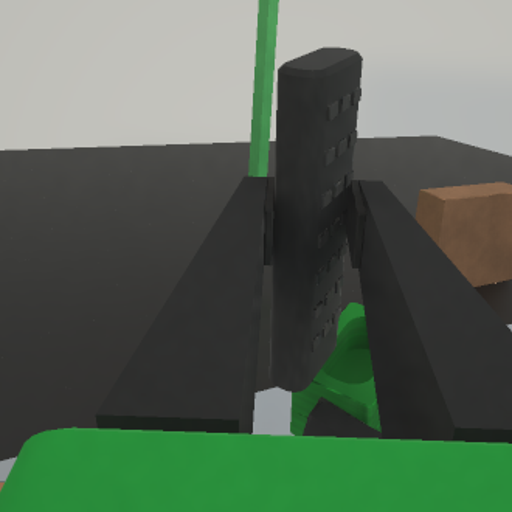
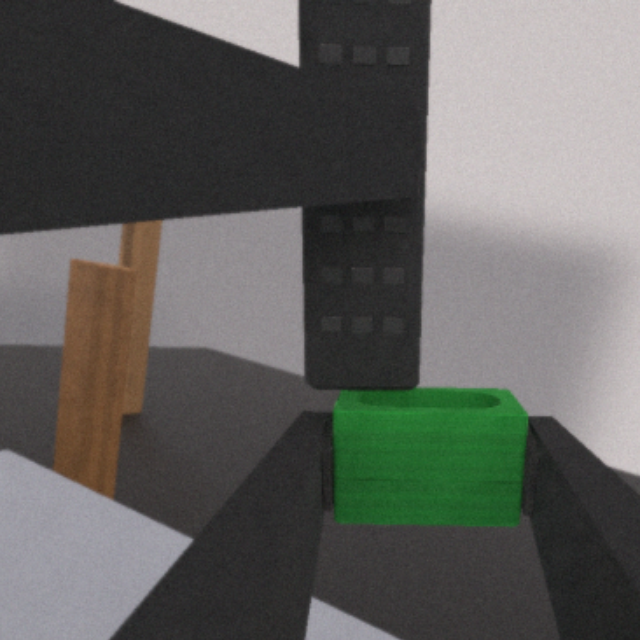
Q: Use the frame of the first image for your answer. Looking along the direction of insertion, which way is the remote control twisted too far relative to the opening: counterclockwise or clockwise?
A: counterclockwise
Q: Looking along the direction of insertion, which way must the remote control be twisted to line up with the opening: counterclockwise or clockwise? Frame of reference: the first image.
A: clockwise
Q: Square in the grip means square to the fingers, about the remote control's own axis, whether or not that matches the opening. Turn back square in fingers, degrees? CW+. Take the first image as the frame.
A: -28°
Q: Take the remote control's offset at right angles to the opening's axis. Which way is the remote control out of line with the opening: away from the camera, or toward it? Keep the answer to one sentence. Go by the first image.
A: It is out of line toward the camera.
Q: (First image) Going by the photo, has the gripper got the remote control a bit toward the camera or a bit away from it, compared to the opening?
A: A bit toward the camera, 10.7 mm.
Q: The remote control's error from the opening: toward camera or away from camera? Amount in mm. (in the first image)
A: Toward camera, 10.7 mm.
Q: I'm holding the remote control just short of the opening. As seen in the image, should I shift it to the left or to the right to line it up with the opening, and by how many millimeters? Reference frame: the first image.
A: To the right, 18.1 mm
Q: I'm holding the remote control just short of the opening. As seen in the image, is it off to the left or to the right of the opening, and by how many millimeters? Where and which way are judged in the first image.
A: To the left, 18.1 mm
